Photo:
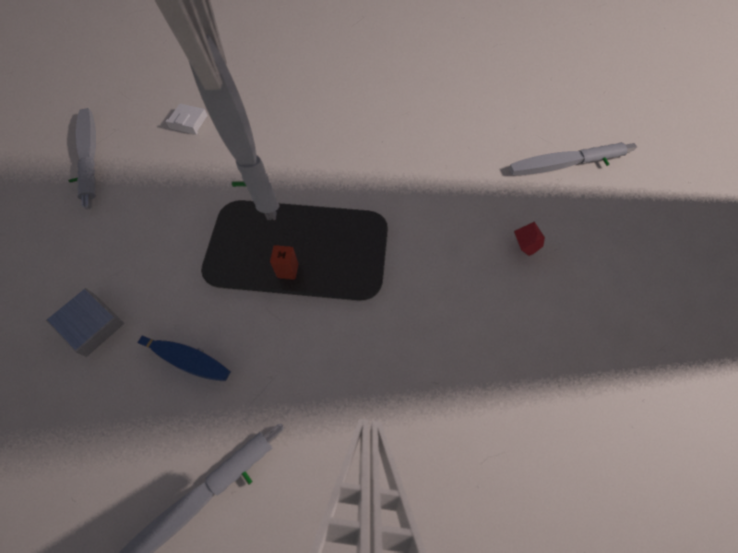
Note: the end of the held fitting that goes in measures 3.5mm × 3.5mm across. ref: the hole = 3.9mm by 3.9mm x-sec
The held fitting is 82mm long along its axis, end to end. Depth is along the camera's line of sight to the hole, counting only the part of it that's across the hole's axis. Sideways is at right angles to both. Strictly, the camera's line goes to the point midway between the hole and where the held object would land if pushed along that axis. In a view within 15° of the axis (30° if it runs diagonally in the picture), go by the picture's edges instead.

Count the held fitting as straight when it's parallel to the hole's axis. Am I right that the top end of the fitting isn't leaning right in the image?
Yes
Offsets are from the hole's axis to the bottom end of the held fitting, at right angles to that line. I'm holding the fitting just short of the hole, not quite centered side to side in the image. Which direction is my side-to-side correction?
Leftward.
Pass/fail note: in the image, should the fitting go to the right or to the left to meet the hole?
To the left
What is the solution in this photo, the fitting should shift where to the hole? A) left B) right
A
